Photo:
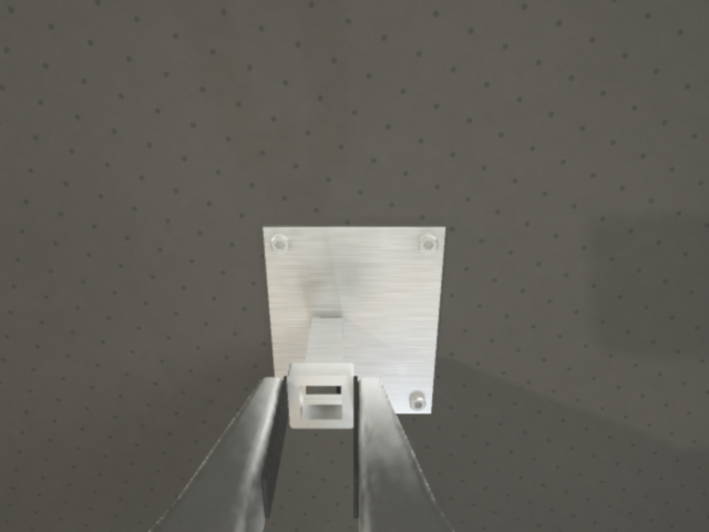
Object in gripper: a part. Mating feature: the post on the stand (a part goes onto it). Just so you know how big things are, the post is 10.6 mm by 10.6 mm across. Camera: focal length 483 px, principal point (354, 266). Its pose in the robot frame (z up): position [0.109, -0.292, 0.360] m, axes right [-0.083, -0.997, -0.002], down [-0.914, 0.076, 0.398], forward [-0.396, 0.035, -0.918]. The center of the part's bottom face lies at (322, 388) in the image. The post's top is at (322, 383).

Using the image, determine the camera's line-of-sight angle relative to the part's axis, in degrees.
38
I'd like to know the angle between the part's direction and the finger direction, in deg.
0
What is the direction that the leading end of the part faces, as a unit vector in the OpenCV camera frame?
[0.00, -0.40, 0.92]
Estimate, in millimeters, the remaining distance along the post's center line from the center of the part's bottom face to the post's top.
3 mm
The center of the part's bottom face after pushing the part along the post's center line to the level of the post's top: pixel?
(322, 382)
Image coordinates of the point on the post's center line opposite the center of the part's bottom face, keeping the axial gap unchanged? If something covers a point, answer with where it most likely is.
(322, 388)
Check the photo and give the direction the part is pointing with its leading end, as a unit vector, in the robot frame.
[0.00, 0.00, -1.00]
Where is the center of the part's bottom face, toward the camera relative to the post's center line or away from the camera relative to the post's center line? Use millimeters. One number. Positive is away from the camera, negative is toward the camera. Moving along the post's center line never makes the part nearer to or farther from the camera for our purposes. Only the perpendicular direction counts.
0
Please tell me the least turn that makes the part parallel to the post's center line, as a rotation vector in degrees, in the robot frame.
[0, 0, 0]
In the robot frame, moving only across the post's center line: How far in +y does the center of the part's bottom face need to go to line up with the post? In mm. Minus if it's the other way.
0
